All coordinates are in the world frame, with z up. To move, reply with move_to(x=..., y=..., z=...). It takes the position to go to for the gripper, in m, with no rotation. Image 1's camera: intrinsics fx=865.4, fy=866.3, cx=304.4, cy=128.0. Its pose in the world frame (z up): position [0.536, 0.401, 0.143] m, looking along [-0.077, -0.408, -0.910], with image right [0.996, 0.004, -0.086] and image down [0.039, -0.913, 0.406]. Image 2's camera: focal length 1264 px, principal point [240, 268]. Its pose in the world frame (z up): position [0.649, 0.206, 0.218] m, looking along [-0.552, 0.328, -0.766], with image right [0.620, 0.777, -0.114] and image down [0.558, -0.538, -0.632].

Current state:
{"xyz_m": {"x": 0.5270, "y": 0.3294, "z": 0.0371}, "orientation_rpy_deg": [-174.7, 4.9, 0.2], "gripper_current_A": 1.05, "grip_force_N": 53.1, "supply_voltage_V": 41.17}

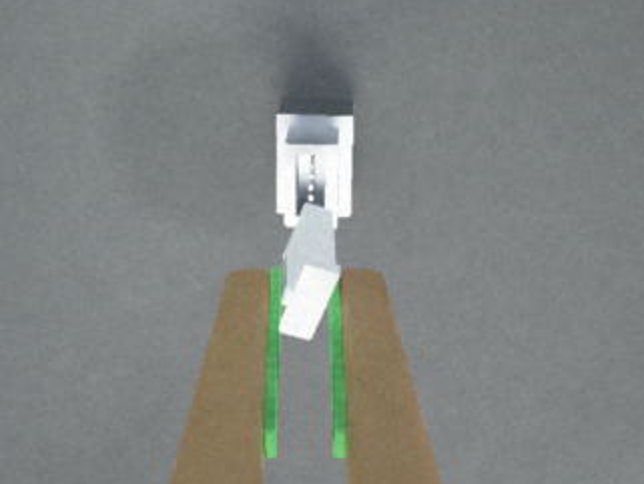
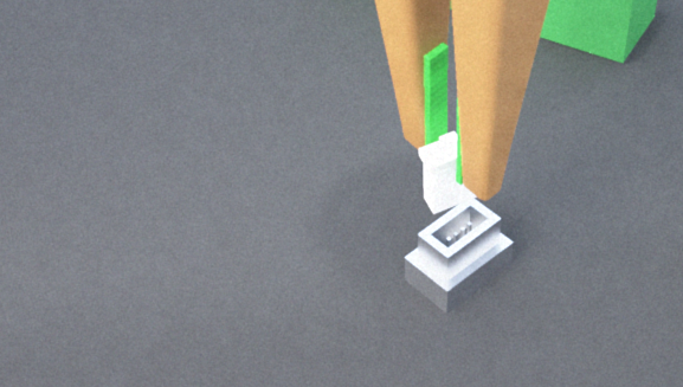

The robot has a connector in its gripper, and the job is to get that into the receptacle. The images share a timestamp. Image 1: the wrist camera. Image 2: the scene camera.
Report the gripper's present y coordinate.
0.3294
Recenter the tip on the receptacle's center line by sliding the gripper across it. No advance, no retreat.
move_to(x=0.5266, y=0.3316, z=0.0371)
